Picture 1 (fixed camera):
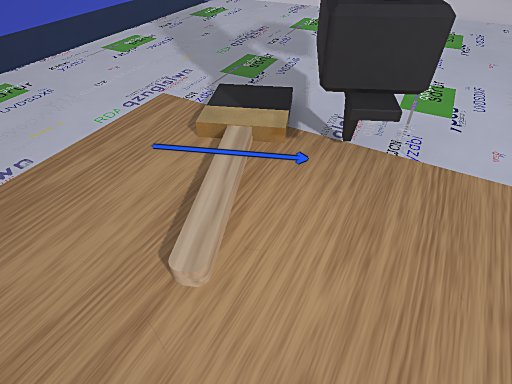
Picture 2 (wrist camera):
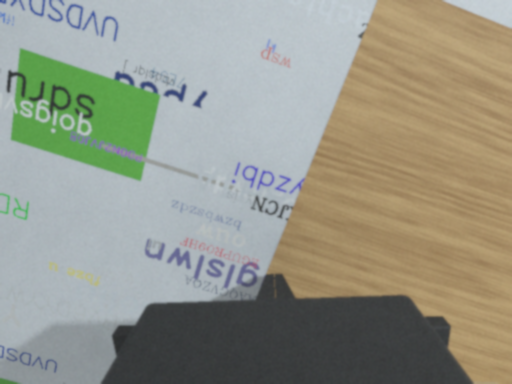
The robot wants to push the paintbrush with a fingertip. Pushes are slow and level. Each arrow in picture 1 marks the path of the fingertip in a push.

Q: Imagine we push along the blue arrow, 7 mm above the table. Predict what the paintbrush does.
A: It slides, and turns counterclockwise by about 40° (seen from above).
